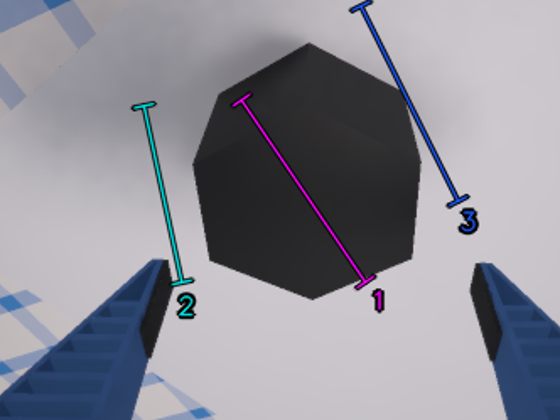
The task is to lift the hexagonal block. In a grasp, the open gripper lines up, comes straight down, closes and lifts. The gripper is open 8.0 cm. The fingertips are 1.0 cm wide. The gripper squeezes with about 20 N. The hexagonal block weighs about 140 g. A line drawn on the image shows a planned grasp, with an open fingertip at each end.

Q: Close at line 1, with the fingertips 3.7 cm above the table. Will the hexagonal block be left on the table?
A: No
